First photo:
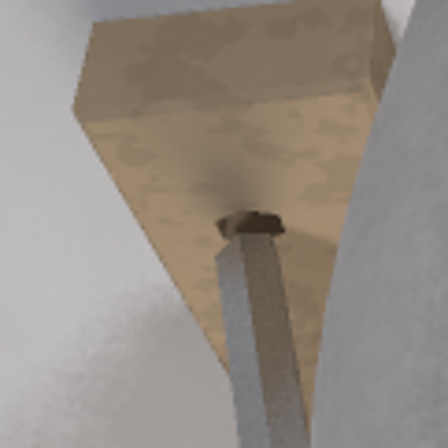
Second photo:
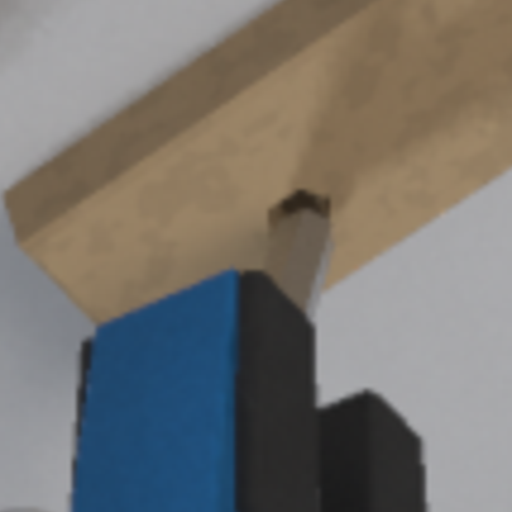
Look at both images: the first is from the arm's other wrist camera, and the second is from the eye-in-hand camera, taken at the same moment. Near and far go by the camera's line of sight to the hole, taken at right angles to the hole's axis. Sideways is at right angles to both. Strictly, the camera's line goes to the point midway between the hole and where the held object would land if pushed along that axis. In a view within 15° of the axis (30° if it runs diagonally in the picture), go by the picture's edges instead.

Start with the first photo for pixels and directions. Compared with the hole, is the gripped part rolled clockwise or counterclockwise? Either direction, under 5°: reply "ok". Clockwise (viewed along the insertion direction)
ok
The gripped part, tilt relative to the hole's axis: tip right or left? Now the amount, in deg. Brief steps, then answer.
Tip at (246, 253)
10 mm back along its center line: (263, 365)
If it were straight, that would be at (224, 408)
The difference has a component of 33.2 px right
At about 16.44 px/mm, that's 33.2 / 16.44 = 2.0 mm
Its tail end leans asin(2.0 / 10) = 12° that way, so its tip points left
Answer: Left, 12°
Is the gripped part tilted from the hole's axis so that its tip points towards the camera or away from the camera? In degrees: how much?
Away, 23°
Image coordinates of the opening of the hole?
(250, 226)
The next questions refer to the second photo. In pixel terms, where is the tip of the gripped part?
(306, 233)
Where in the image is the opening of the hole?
(299, 218)
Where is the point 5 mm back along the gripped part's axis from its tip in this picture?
(295, 271)
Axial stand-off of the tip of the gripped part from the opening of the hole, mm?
1.8 mm
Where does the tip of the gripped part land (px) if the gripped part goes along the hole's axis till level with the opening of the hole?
(299, 217)
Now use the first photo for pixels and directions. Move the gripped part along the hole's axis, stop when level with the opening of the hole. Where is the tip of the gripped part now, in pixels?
(250, 227)
